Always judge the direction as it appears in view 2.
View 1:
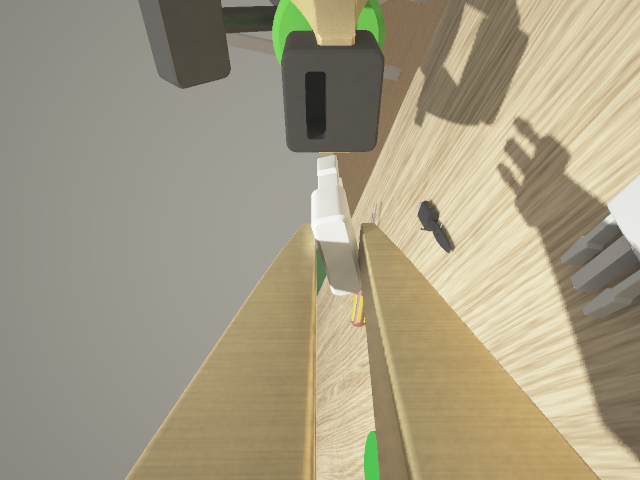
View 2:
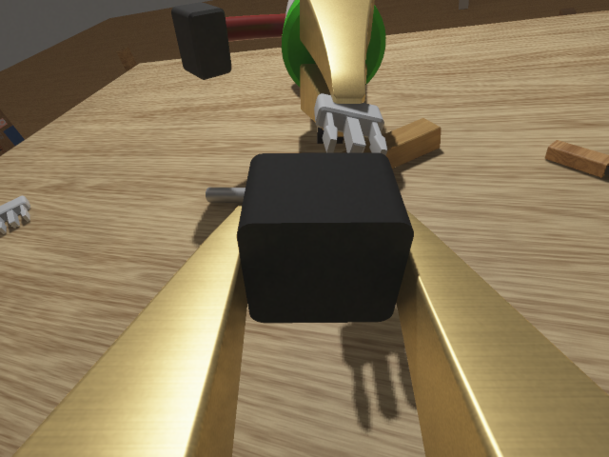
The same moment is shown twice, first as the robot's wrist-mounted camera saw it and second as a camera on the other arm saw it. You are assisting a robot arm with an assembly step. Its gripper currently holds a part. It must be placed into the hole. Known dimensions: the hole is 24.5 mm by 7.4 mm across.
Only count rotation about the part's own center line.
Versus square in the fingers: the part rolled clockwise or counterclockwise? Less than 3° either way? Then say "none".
clockwise

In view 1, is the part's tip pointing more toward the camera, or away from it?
away
